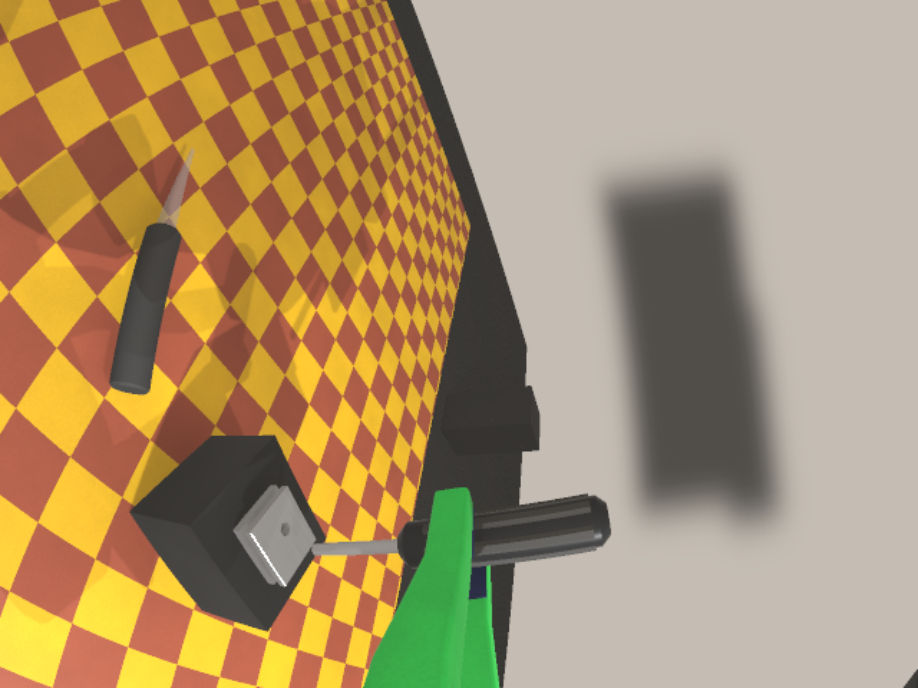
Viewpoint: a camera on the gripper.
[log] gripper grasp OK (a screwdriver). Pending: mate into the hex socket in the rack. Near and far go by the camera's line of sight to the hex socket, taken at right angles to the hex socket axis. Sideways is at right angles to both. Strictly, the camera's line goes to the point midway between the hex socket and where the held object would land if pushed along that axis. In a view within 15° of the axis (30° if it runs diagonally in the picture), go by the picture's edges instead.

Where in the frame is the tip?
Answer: (314, 549)
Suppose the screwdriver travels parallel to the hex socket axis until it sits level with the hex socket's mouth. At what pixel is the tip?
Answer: (296, 546)
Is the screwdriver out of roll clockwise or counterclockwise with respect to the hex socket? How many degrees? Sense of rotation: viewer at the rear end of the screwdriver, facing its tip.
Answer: Can't tell exactly from this view: probably between 7.0° clockwise and 33.0° counterclockwise. I'd look again from closer, or from another side.
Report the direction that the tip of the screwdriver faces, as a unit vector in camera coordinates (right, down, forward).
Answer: [-0.95, 0.21, 0.21]
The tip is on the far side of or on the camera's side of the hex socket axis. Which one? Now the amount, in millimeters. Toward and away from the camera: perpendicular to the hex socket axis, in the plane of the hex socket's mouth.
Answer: Far side, 7.1 mm
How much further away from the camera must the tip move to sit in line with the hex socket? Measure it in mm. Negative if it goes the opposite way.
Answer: -7.1
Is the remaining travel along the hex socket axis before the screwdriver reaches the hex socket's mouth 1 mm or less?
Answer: No
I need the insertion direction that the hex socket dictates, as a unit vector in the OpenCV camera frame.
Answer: [-0.95, 0.12, 0.30]
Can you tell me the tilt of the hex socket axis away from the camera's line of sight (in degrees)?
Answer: 49.9°
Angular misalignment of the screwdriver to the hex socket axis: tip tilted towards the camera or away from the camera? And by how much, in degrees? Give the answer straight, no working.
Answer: Towards, 2.5°
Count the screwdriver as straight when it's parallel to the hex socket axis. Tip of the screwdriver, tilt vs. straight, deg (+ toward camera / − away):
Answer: 2.5°
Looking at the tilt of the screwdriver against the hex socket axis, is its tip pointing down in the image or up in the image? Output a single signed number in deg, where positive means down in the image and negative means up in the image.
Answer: 6.6
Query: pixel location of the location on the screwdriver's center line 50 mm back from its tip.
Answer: (447, 542)
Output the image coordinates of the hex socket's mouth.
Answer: (285, 529)
